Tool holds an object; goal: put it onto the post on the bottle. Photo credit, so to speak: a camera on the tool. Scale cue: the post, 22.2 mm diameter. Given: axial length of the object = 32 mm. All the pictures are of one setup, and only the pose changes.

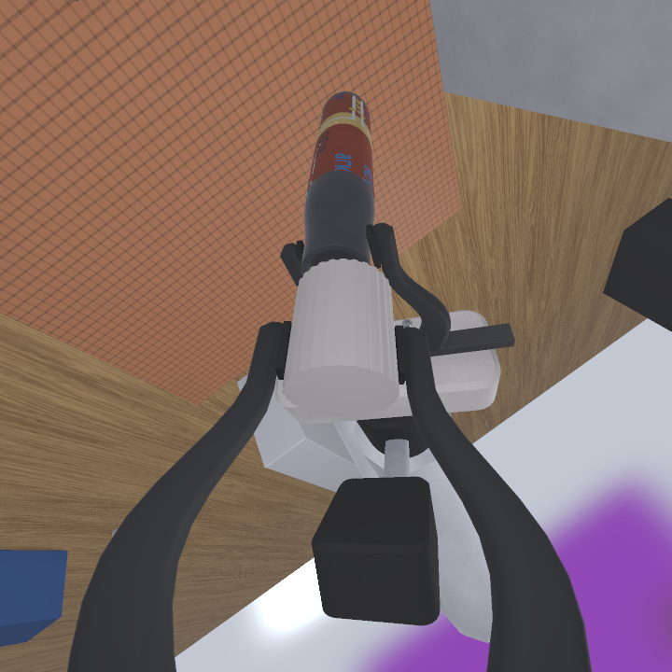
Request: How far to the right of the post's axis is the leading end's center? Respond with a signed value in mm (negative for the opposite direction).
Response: 3
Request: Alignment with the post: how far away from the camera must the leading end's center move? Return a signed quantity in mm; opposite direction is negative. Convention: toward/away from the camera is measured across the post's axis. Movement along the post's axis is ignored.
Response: 3
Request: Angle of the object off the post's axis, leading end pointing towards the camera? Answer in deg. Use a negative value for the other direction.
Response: 1.9
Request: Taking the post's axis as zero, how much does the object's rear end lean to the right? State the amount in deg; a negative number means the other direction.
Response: 0.2
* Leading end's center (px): x=344, y=294
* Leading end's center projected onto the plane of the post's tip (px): x=345, y=267

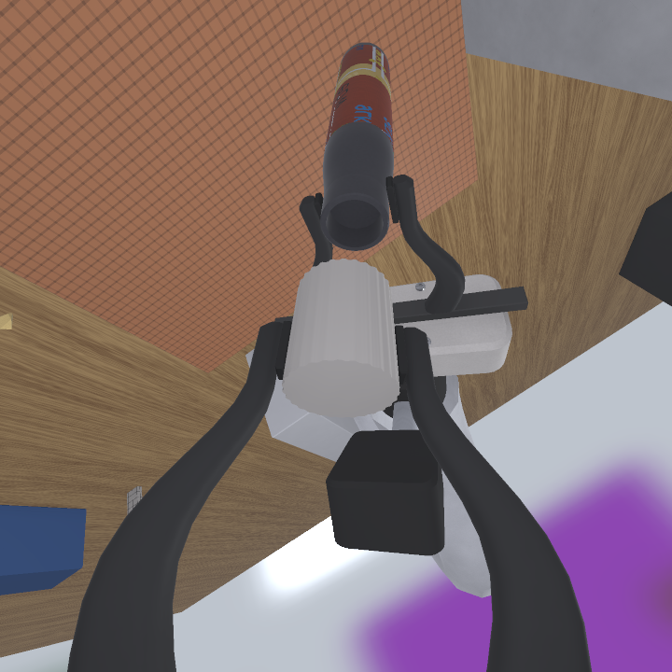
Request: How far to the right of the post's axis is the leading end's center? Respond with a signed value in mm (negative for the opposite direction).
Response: -2
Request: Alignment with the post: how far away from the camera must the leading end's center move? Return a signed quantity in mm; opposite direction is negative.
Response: -5
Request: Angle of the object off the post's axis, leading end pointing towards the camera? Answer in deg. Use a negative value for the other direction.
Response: -4.8
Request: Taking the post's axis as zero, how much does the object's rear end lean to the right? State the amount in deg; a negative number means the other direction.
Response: 1.6
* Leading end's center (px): x=344, y=295
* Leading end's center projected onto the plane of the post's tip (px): x=348, y=238

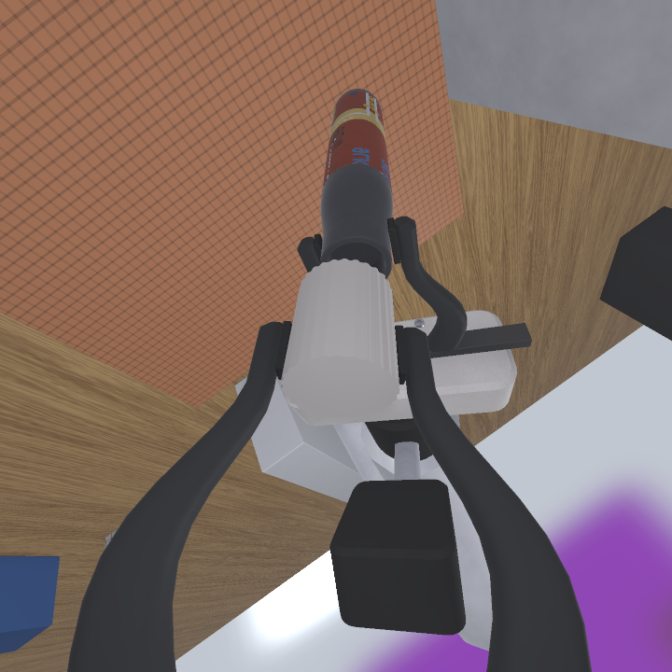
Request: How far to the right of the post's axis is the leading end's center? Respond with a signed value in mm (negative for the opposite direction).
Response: -3
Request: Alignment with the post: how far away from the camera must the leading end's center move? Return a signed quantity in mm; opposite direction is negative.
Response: -2
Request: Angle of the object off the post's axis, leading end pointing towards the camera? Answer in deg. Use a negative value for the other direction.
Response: -2.2
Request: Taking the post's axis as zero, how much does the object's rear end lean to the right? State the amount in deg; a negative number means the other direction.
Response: -0.9
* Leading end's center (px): x=345, y=297
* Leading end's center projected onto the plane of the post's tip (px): x=346, y=272

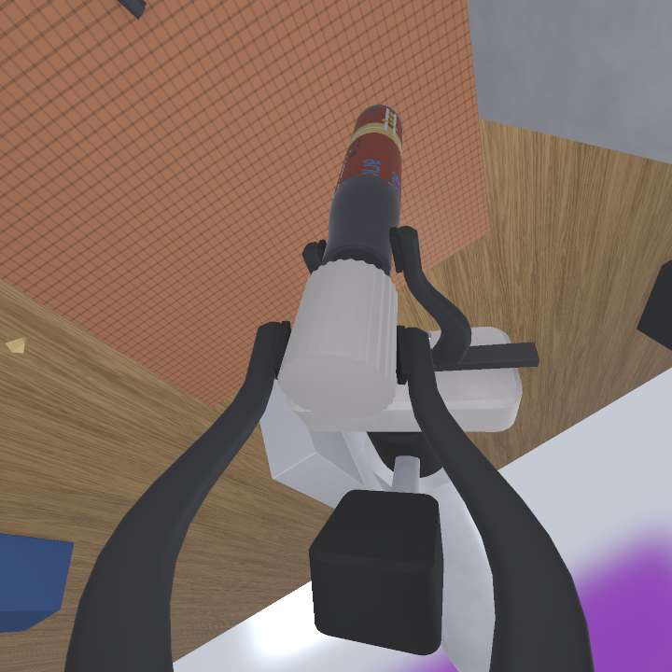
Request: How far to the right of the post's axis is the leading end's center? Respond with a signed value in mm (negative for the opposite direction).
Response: 0
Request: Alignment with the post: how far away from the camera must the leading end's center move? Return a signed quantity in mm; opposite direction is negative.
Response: 0
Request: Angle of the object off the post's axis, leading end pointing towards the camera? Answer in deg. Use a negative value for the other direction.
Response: -0.4
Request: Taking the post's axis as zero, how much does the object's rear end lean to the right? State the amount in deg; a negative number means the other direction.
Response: -0.1
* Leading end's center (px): x=350, y=297
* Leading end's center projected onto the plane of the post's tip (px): x=354, y=273

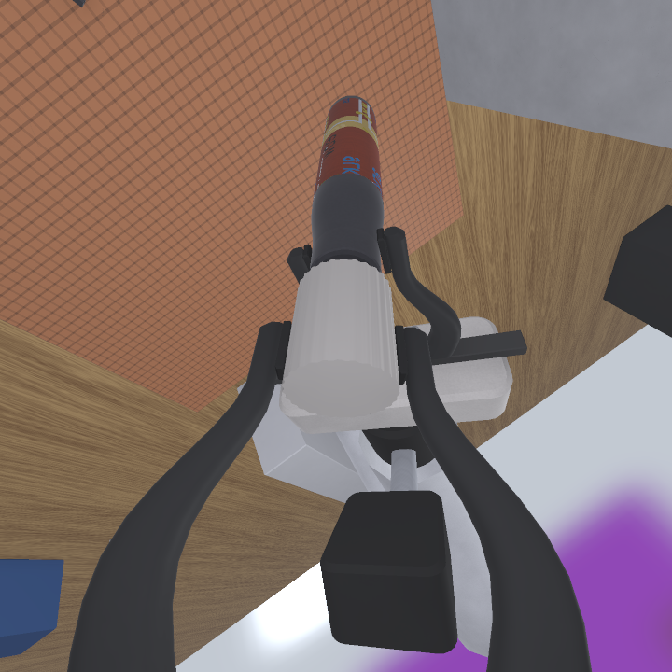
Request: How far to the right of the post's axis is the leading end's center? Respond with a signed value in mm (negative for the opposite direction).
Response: 0
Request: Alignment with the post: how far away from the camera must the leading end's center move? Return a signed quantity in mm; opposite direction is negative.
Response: 0
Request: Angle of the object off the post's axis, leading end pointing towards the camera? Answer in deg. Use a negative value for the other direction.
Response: 0.2
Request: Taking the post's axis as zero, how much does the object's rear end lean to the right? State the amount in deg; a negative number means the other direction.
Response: 0.0
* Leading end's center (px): x=344, y=295
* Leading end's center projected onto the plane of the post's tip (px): x=345, y=278

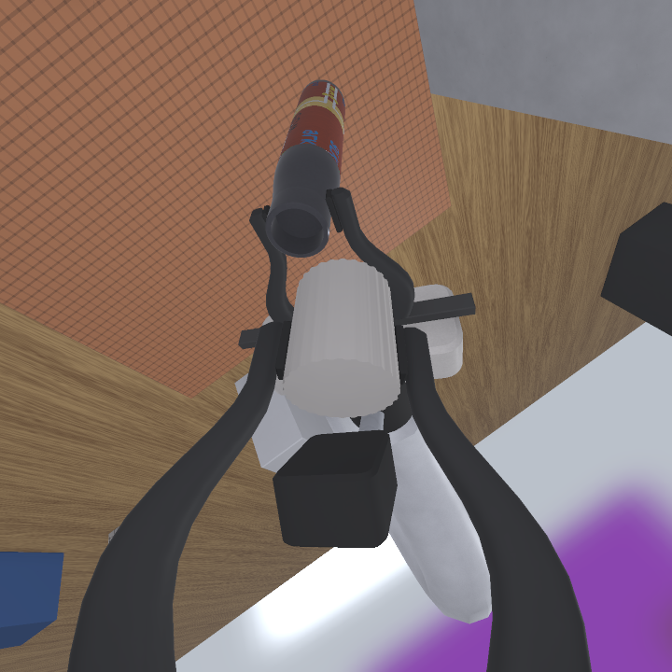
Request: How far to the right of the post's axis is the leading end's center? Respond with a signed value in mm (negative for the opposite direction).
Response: 17
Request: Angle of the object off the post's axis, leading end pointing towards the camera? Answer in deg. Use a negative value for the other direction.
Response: -0.7
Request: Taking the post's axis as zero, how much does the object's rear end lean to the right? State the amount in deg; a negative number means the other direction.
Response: 0.6
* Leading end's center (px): x=343, y=296
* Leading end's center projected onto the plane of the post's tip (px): x=346, y=235

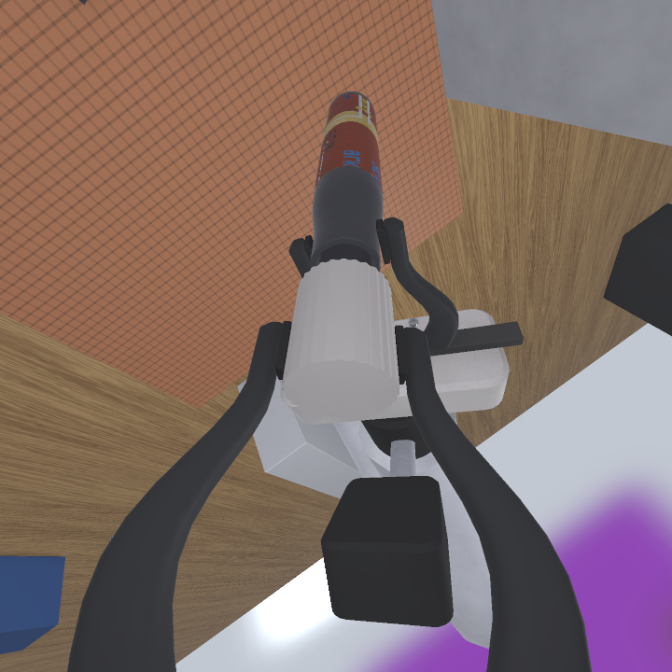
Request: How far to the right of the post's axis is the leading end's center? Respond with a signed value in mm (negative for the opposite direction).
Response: 0
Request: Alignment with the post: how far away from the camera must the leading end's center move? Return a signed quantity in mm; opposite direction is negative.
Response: 0
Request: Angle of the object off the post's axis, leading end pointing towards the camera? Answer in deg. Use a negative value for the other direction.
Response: 0.0
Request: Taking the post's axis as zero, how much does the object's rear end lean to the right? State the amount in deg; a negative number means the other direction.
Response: 0.0
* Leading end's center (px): x=344, y=295
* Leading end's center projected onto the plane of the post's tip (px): x=345, y=267

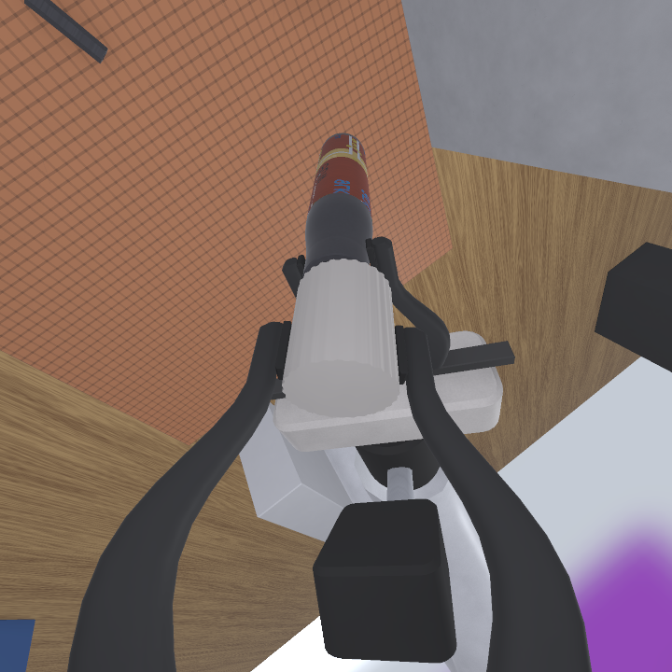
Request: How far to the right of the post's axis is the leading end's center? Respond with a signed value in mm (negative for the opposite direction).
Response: 2
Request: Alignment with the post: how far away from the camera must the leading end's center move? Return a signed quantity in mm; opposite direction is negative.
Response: 4
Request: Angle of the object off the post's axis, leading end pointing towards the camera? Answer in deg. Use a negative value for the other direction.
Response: 6.5
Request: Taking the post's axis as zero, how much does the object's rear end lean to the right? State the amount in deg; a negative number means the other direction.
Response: -0.7
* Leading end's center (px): x=344, y=295
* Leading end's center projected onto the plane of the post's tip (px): x=344, y=273
